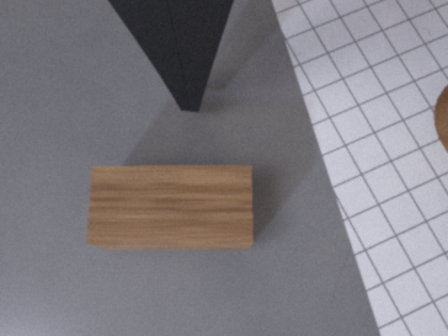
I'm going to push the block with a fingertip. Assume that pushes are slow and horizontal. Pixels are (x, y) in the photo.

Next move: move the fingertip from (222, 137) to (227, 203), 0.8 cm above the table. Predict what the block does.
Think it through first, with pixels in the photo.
In the photo, it goes mostly down.
The center of mass is at (174, 209).
The push's line passes right of the center of mass.
Pushing down, right of the center of mass, turns it clockwise.
Answer: It slides, and turns clockwise by about 25° (seen from above).
